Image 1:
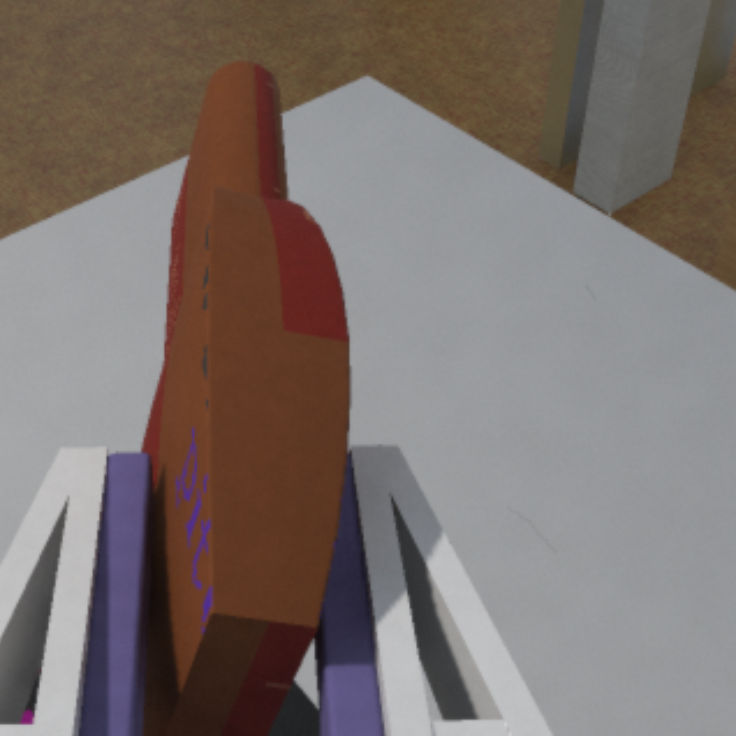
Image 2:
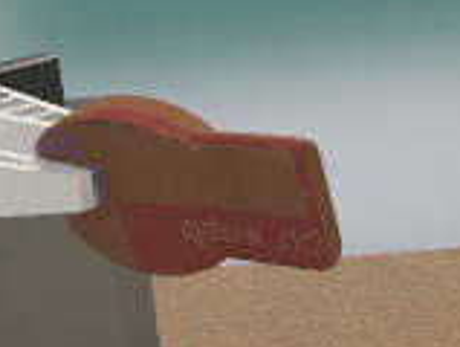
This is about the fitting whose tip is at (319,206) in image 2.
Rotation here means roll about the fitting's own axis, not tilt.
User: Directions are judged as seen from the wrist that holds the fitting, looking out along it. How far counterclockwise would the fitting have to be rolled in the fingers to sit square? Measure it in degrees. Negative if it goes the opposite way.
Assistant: 14

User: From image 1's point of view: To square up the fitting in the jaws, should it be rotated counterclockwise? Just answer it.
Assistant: Yes

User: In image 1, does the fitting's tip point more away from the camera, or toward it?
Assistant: Away

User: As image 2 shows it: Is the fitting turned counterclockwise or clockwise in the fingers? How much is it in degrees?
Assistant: 14° counterclockwise
